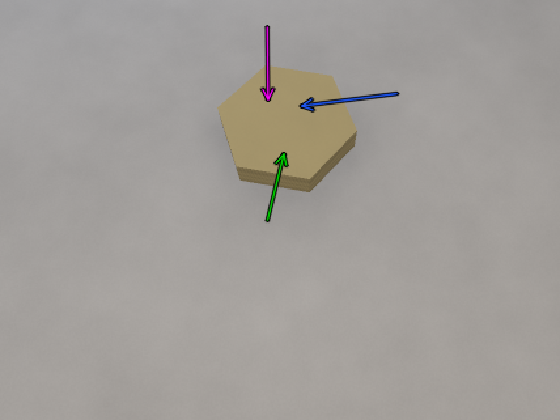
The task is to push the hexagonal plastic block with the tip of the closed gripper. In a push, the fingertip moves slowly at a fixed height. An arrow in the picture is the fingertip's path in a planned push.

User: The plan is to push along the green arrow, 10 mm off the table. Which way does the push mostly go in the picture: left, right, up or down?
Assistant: up

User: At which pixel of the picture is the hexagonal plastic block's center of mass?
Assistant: (287, 127)

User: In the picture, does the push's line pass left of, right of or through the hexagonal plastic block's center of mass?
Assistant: Through it

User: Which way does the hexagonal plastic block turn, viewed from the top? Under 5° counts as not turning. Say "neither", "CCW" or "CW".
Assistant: neither
